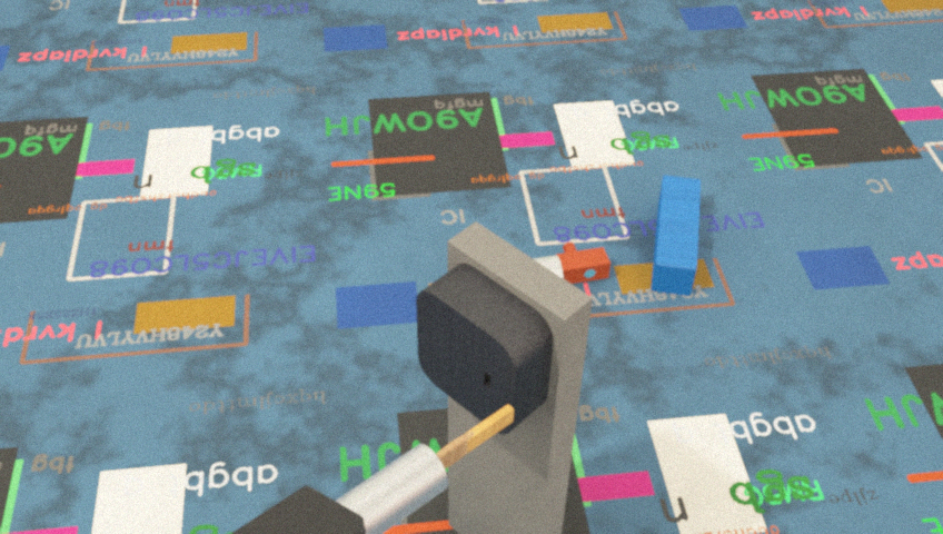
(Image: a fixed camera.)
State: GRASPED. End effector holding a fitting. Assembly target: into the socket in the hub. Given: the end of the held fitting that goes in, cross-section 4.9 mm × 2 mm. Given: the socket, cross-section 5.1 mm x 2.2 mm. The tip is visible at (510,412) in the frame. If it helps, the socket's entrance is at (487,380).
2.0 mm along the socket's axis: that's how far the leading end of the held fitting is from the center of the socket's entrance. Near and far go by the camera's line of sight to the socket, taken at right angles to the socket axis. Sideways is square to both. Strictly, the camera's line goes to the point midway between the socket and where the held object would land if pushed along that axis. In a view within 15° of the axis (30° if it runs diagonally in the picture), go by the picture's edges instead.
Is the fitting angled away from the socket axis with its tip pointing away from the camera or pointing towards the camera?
towards
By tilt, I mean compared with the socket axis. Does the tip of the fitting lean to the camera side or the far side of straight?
It leans to the camera side, by 2.7°.
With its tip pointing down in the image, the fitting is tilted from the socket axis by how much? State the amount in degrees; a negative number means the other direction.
5.1
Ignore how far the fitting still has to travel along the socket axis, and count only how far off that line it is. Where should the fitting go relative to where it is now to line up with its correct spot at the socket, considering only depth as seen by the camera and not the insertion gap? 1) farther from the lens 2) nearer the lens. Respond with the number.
1
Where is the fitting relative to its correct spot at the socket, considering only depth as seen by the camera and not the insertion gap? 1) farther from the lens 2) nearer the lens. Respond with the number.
2
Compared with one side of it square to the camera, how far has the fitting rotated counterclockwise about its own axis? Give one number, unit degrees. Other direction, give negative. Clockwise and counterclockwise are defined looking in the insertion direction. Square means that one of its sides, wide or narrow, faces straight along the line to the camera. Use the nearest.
28.8
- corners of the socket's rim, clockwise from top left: (484,371), (490,376), (490,389), (483,384)
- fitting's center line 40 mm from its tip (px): (379,503)
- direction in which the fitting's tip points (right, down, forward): [0.76, -0.45, 0.47]
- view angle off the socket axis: 61.7 degrees
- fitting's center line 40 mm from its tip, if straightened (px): (391,514)
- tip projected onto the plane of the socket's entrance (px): (516,408)
